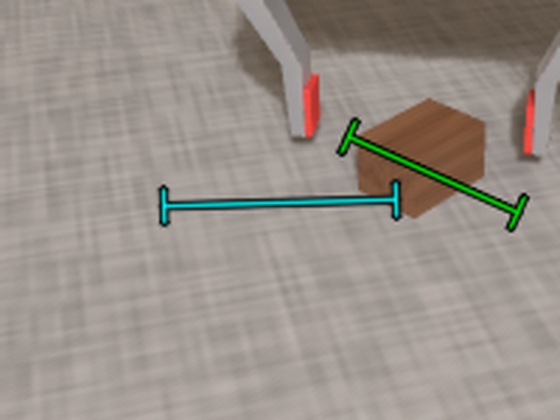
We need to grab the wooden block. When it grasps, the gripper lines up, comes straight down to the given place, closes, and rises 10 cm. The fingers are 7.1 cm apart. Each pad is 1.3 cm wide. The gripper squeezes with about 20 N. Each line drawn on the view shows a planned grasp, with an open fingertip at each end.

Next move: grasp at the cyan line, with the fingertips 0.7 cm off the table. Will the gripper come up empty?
Yes
